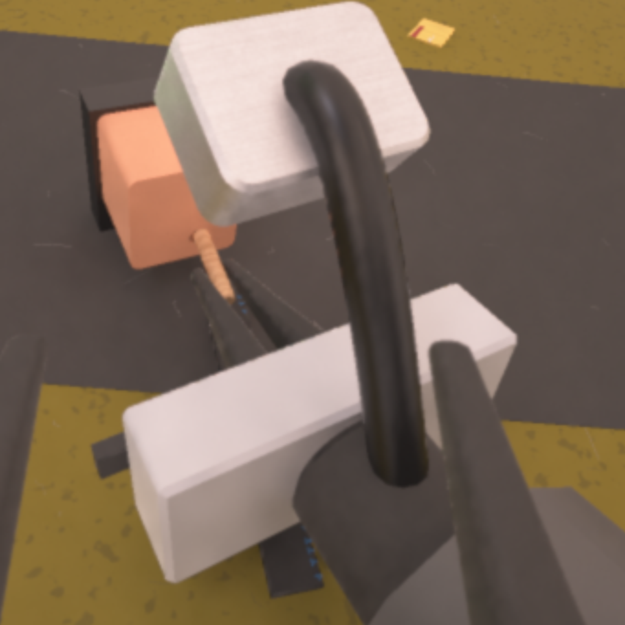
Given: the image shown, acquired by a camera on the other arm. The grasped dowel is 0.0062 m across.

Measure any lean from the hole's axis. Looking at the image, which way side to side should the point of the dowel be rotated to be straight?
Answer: Left
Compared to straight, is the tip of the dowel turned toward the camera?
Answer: No
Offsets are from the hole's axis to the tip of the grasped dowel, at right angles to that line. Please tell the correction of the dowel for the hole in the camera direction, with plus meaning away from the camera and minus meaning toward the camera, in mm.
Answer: +2.1 mm
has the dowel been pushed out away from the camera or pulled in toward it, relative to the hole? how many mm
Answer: pulled in toward the camera, 2.1 mm
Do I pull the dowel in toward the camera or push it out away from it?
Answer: Push it out away from the camera, 2.1 mm.
